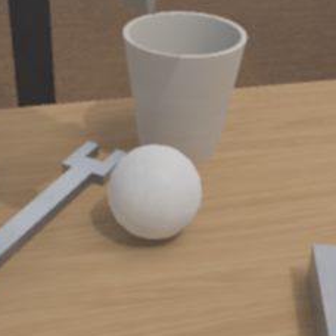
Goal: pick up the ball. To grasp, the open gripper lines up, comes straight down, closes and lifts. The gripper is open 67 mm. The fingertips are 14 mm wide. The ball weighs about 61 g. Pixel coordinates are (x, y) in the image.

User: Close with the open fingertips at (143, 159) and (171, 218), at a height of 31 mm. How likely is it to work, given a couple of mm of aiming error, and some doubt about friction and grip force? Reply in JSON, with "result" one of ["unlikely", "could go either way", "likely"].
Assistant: {"result": "likely"}
